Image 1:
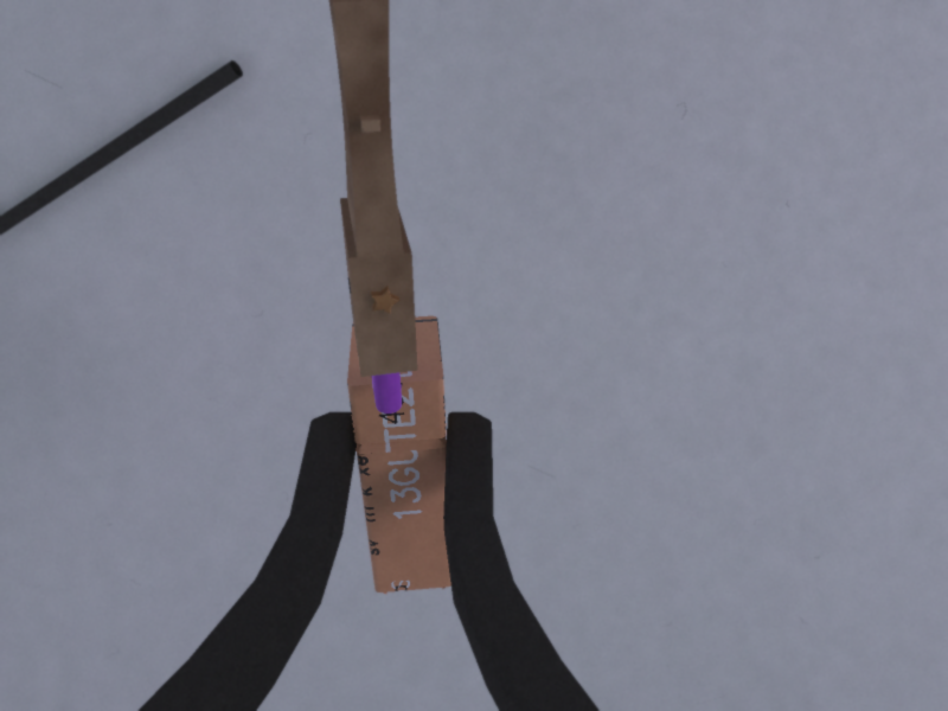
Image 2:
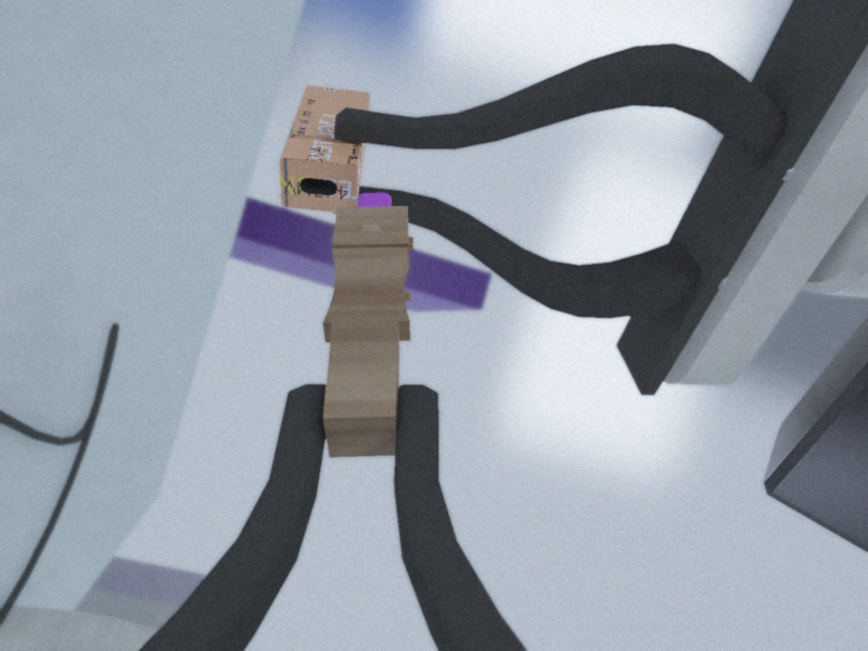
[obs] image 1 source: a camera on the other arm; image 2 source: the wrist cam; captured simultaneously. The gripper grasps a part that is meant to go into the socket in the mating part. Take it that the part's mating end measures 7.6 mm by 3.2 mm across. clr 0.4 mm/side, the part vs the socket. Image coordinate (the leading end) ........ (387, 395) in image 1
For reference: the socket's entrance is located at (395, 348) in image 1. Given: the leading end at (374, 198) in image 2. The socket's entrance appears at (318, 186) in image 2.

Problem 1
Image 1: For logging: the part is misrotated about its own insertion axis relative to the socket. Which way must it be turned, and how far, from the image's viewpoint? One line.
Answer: clockwise 6 degrees
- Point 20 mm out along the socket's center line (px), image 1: (383, 210)

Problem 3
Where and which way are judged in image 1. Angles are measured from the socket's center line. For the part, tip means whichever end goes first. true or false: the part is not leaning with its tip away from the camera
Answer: false

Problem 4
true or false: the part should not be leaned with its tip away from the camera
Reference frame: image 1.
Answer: true
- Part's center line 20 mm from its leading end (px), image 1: (375, 247)
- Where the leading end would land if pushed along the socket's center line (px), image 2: (374, 196)
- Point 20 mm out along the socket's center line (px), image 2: (305, 237)

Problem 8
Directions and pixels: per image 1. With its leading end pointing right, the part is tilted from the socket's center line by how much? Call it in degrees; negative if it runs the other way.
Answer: -1

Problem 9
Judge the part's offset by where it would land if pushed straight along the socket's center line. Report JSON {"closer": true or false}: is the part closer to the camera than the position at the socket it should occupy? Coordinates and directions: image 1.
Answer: {"closer": true}

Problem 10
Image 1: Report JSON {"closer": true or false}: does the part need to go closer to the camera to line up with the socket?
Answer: {"closer": false}

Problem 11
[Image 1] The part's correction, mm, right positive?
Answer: 2 mm

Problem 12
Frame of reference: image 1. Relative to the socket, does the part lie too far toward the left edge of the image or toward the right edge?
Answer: It lies too far toward the left edge.
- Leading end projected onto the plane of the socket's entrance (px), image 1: (387, 402)

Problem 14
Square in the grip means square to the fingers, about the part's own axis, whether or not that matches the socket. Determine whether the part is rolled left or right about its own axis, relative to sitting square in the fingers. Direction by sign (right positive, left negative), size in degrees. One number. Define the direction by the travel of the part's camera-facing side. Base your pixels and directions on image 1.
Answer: 0
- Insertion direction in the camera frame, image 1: [0.01, 0.84, 0.55]
